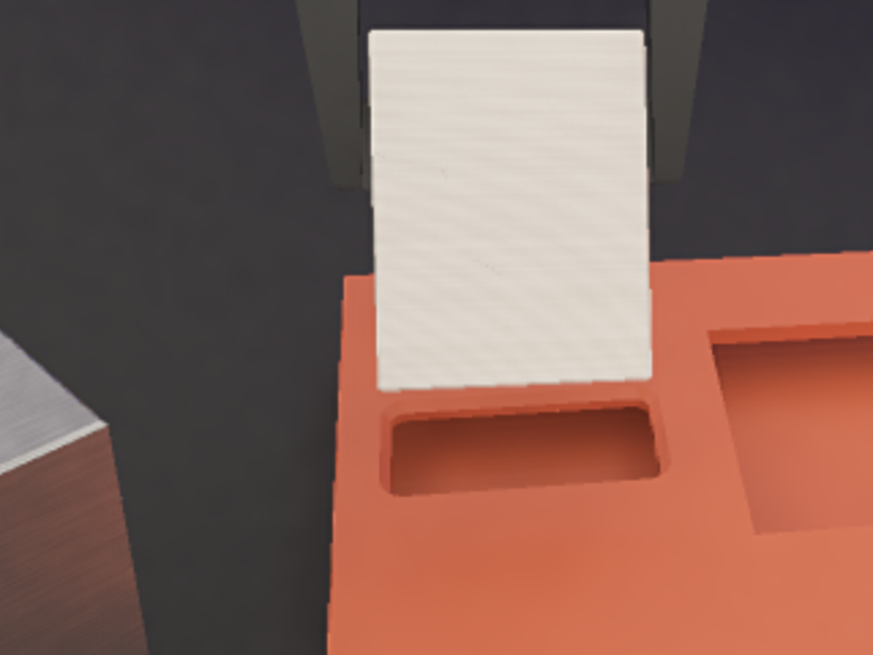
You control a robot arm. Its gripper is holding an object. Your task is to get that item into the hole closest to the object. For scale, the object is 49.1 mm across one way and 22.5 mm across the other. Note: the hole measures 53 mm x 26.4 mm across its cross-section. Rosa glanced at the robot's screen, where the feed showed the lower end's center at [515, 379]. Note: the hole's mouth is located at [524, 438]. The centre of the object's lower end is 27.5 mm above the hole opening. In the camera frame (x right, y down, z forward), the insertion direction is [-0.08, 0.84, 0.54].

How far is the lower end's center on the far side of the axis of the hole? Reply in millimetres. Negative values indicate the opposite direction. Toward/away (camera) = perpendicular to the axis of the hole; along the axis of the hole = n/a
-16
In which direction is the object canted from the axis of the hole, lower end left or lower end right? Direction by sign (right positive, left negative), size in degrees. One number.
0
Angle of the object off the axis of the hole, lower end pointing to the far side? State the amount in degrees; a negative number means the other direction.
-31
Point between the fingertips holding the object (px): [510, 187]
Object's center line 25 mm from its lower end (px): [511, 246]
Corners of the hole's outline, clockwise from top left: [390, 406], [648, 390], [662, 471], [389, 490]
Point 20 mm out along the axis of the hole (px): [523, 359]
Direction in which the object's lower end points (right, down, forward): [0.02, 1.00, 0.03]
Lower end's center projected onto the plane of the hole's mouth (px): [517, 491]
